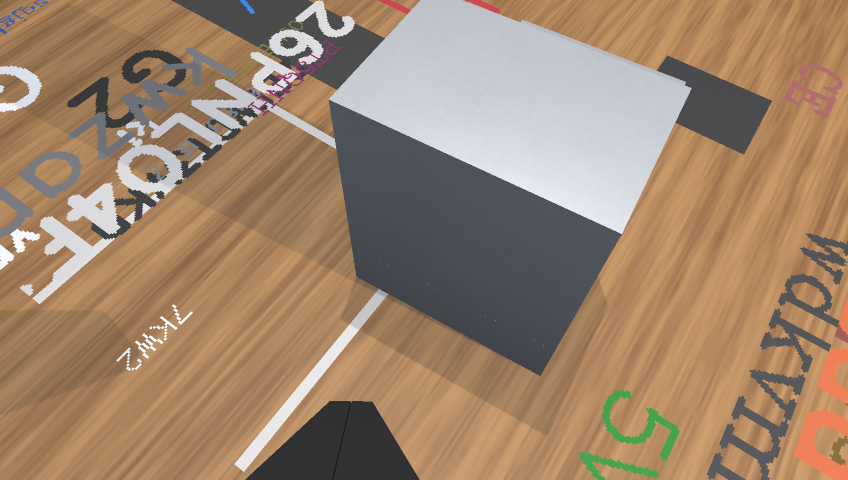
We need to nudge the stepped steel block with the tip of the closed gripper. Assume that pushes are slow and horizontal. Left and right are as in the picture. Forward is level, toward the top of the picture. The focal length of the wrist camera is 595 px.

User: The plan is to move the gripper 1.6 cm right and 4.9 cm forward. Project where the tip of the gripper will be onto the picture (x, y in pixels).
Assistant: (440, 194)

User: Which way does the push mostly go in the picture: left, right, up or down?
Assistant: up

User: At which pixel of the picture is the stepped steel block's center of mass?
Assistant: (514, 175)

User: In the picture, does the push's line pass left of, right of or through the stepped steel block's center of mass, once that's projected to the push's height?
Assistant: Left of it

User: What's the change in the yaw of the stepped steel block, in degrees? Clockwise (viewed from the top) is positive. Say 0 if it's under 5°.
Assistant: 7

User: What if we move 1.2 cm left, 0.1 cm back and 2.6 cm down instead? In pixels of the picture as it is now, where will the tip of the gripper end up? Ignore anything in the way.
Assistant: (305, 459)

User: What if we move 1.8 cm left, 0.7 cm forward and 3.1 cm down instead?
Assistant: (285, 426)

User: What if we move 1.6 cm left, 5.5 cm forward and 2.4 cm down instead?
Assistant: (310, 229)
